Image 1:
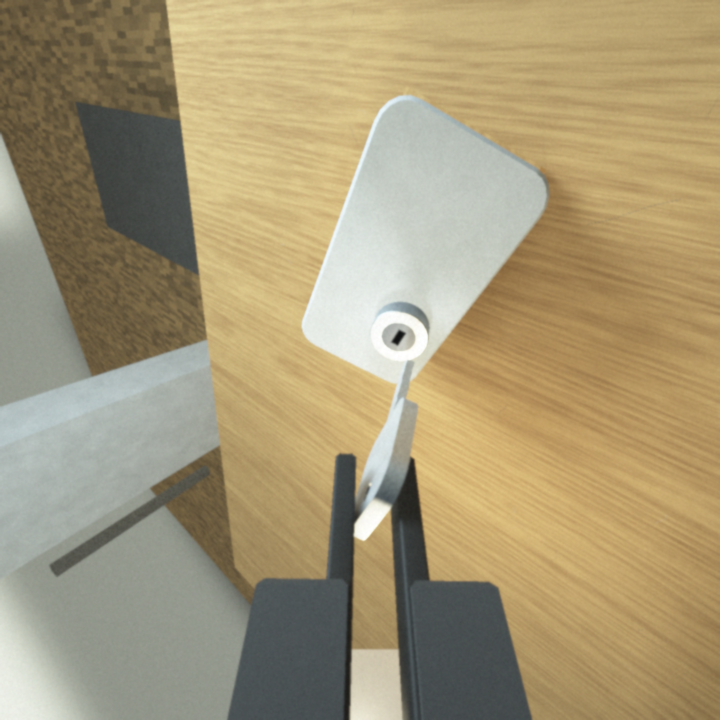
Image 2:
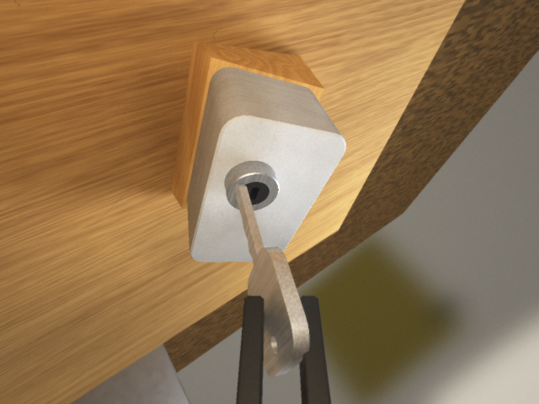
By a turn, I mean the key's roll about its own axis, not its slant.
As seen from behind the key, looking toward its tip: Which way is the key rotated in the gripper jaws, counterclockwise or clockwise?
clockwise

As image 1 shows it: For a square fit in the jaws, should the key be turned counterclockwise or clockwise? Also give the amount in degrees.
counterclockwise, 15 degrees
